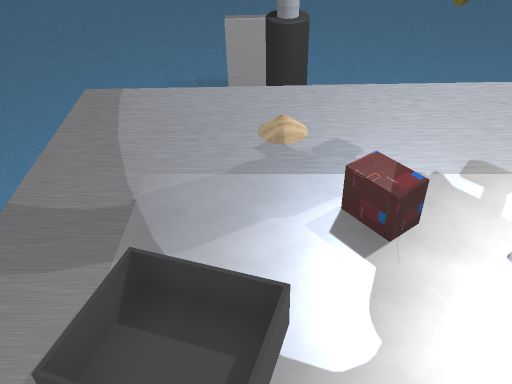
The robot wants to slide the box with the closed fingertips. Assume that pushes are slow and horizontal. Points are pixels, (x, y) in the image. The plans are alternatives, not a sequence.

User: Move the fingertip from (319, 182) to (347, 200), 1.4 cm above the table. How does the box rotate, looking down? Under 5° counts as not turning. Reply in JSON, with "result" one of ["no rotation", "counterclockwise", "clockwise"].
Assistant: {"result": "counterclockwise"}

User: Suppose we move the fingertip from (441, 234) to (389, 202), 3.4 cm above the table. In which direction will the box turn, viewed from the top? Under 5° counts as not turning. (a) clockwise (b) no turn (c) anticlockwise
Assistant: a

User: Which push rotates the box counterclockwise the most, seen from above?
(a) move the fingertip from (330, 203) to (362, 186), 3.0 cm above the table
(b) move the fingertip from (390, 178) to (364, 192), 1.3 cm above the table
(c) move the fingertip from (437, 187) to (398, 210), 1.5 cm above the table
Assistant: (b)

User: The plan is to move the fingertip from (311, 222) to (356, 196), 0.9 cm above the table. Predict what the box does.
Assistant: It slides, and turns clockwise by about 30° (seen from above).

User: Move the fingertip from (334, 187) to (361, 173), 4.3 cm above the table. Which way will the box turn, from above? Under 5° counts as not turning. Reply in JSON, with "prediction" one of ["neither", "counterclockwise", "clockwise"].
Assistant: {"prediction": "clockwise"}

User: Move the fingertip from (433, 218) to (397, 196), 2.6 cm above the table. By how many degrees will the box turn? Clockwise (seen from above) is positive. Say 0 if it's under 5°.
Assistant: -11

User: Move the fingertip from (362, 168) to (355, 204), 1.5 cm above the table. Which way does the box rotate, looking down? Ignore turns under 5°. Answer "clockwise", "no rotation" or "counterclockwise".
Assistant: counterclockwise
